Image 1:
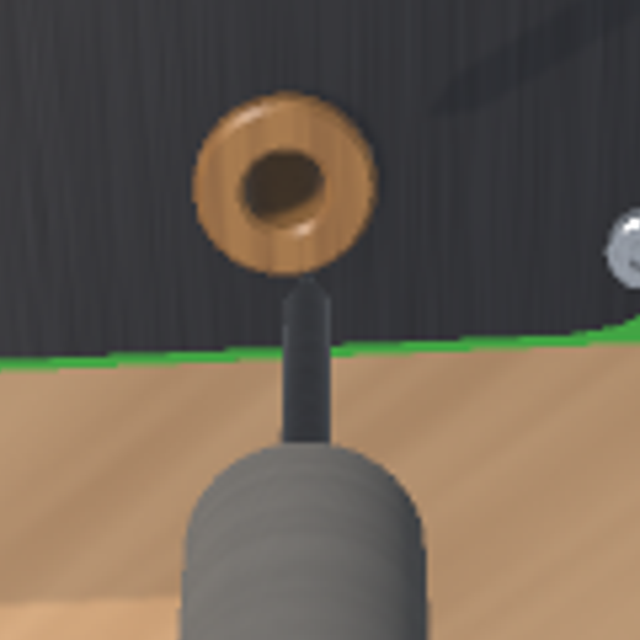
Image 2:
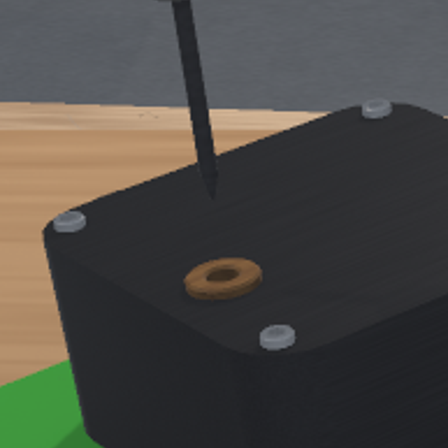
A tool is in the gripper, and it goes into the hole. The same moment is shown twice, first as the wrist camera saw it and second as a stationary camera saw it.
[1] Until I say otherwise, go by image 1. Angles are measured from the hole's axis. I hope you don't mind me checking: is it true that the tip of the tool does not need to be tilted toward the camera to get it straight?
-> No
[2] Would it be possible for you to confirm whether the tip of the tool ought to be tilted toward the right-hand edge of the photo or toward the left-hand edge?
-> It ought to be tilted toward the left-hand edge.
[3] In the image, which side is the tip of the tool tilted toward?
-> Right
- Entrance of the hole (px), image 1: (285, 193)
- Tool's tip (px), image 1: (307, 277)
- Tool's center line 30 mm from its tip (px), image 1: (304, 555)
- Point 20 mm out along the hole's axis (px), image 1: (297, 364)
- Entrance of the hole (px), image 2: (222, 273)
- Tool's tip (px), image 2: (213, 200)
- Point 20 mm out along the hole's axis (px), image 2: (196, 132)
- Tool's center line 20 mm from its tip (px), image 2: (189, 52)
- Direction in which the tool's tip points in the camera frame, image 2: [0.08, 0.86, 0.50]
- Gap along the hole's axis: 11 mm
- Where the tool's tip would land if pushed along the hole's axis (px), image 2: (226, 274)
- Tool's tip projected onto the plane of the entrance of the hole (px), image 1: (301, 189)
